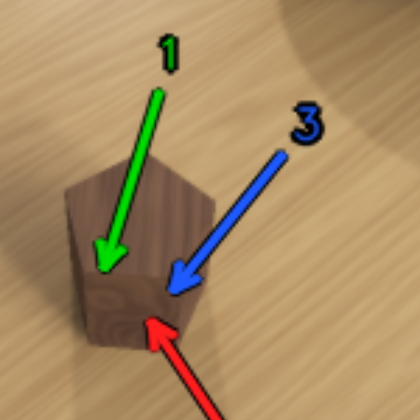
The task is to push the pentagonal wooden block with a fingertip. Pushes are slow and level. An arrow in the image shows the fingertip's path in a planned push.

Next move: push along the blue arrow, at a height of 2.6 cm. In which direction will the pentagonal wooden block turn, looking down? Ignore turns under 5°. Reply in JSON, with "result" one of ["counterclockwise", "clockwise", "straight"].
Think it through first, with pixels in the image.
The push goes from [282, 155] to [174, 289].
In the image, it goes mostly down.
The center of mass is at [137, 258]. Projected to the push's height, it's at [137, 243].
The push's line passes right of the center of mass.
Pushing down, right of the center of mass, turns it clockwise.
Answer: {"result": "clockwise"}
